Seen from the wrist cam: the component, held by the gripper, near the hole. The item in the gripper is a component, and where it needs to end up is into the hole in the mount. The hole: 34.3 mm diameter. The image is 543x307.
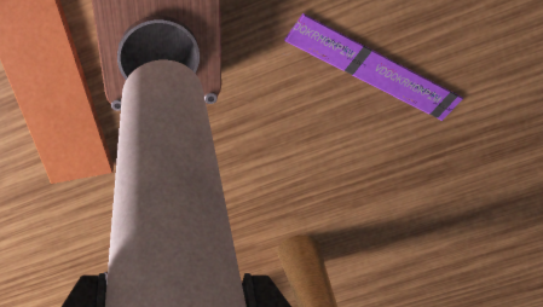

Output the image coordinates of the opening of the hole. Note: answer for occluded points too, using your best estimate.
(158, 58)

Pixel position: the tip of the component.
(162, 96)

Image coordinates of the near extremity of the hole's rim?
(156, 23)

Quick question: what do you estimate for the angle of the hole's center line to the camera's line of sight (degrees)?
26

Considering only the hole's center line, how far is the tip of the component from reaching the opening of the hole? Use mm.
24.2 mm

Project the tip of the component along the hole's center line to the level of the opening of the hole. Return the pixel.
(161, 69)

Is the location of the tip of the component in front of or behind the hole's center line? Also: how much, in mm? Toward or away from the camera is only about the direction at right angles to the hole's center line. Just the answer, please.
5.6 mm behind

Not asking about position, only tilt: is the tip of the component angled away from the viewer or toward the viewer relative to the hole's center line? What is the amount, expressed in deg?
0 degrees

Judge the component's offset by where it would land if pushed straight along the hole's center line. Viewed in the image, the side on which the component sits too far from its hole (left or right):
Right

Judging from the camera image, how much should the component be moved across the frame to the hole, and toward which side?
1.0 mm toward the left
